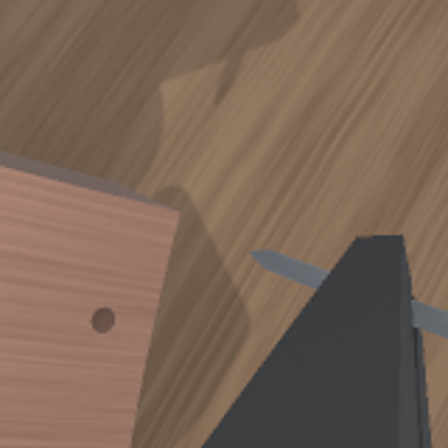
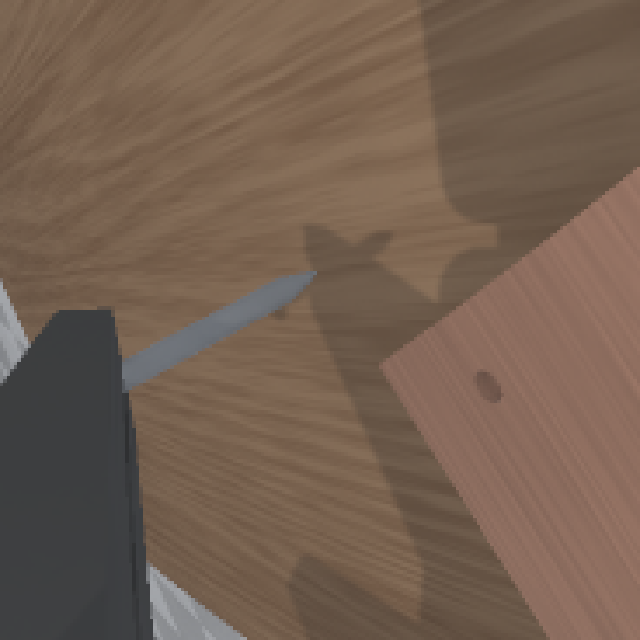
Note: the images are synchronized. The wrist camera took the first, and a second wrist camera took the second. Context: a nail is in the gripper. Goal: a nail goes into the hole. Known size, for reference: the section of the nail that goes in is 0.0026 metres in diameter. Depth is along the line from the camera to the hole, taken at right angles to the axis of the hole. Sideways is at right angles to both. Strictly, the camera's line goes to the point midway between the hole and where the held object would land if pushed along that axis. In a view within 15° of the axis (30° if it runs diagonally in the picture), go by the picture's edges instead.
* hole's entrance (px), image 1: [103, 320]
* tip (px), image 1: [250, 252]
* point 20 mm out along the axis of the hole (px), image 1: [189, 384]
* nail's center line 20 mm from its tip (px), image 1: [353, 291]
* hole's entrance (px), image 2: [488, 386]
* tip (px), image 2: [316, 272]
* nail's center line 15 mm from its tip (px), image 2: [190, 340]
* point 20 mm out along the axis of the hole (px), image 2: [307, 508]
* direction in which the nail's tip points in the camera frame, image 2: [0.82, -0.39, 0.41]
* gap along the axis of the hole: 2.0 mm
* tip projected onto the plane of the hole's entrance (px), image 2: [331, 264]
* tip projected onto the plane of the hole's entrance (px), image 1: [242, 249]
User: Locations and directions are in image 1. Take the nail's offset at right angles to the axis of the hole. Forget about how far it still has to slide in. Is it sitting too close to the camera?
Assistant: No
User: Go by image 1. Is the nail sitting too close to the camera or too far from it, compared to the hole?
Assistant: Too far
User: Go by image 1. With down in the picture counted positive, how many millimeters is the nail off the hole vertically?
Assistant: -16.8 mm
